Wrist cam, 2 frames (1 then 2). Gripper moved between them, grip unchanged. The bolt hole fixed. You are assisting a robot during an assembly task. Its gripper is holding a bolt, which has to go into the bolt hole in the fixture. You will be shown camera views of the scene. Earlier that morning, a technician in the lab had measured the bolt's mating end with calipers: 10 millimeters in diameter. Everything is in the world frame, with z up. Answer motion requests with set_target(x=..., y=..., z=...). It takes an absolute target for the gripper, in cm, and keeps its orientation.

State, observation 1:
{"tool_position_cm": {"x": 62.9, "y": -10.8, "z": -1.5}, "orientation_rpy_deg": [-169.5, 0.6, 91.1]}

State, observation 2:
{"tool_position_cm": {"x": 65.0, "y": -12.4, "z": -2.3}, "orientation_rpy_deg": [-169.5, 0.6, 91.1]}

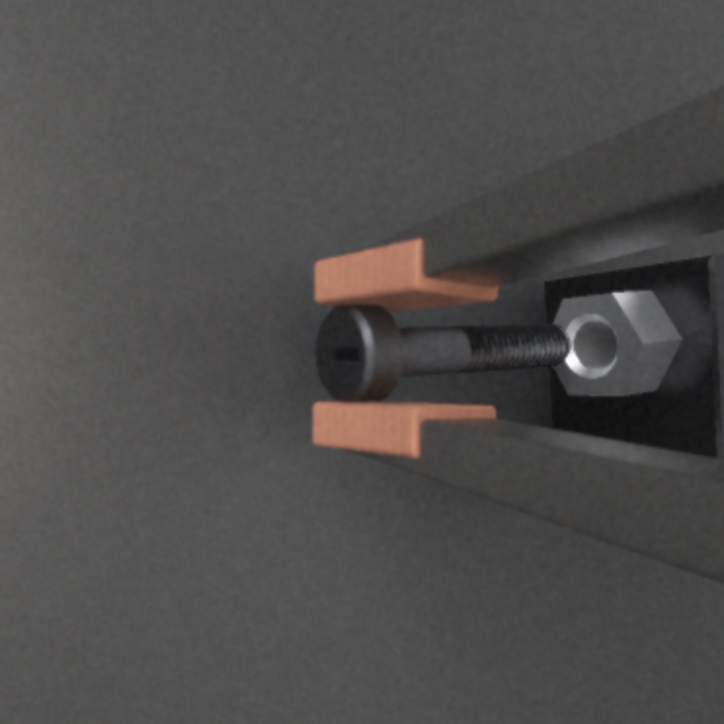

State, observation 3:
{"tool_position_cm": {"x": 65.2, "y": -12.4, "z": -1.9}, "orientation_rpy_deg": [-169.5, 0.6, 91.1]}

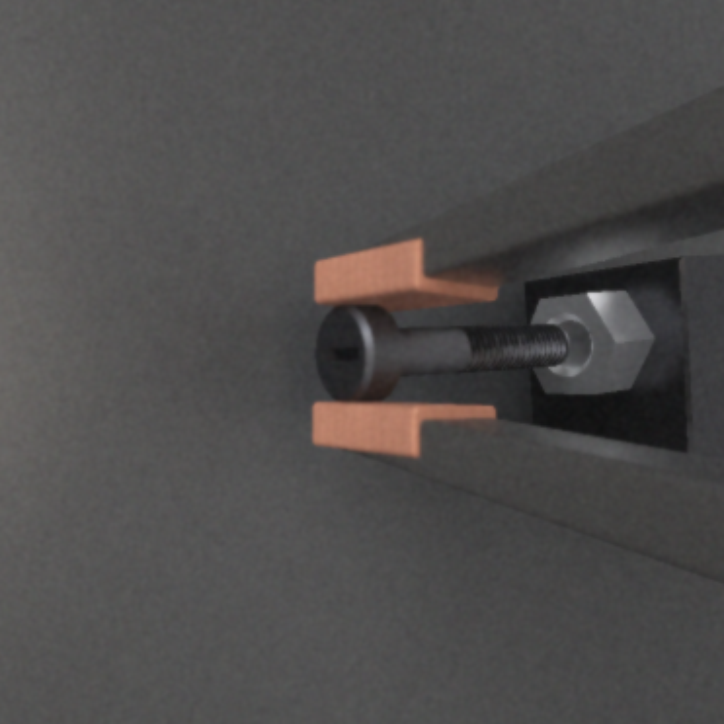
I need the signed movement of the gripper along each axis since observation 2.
{"x": 0.2, "y": 0.0, "z": 0.4}

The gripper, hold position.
set_target(x=65.2, y=-12.4, z=-1.9)
